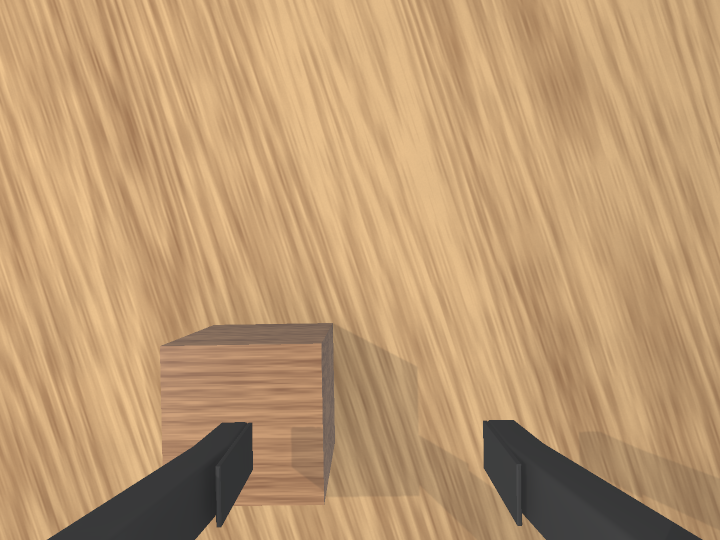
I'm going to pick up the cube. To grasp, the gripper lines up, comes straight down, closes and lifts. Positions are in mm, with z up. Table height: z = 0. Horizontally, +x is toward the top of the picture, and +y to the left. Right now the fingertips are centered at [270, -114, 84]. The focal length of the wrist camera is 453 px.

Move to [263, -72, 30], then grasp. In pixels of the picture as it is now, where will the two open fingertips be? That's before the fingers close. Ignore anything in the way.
[185, 410] and [349, 408]

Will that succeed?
Yes.

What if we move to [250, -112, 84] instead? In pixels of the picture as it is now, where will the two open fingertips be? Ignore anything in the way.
[246, 510] and [475, 508]
